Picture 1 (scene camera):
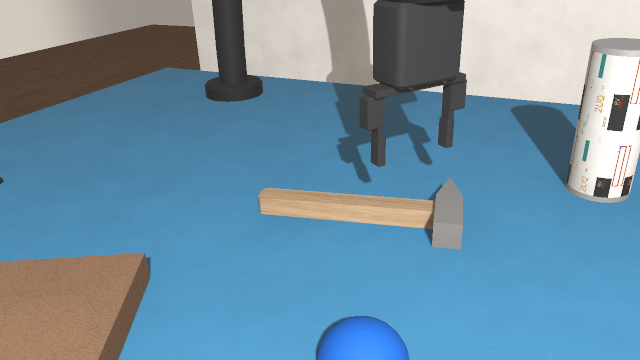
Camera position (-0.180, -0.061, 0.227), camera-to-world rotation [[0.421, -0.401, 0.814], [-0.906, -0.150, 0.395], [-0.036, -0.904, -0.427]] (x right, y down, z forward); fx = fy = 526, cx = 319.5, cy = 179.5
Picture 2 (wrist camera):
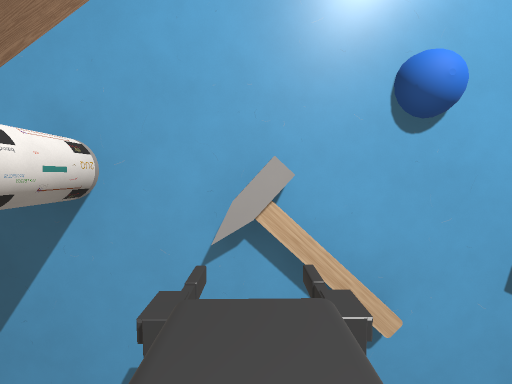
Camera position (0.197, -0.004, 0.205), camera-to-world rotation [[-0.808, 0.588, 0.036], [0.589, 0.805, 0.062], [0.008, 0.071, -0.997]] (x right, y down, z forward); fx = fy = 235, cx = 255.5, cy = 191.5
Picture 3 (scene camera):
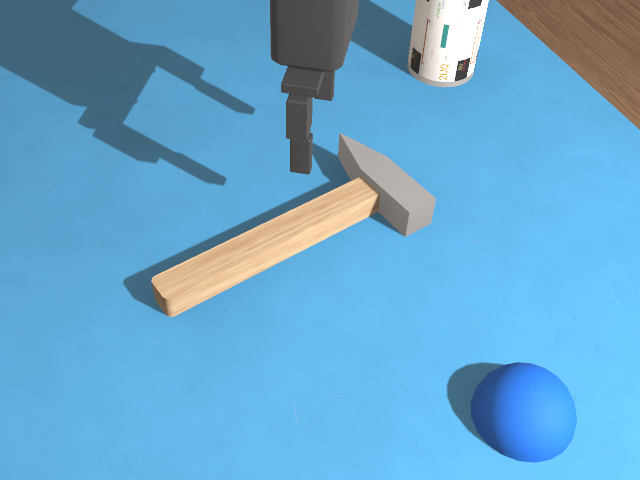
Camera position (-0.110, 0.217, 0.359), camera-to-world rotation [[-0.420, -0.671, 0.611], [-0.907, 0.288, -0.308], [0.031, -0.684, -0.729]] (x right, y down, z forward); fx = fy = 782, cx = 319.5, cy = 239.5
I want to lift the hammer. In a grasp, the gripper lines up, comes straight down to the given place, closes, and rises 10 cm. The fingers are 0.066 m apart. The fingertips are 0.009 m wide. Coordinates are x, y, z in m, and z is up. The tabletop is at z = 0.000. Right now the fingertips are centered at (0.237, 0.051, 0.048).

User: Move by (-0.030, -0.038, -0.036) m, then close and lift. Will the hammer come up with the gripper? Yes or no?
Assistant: Yes

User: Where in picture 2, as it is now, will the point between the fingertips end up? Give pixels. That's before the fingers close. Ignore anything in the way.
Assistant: (257, 198)

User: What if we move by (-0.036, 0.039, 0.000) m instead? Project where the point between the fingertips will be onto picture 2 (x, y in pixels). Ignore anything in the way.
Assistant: (329, 287)
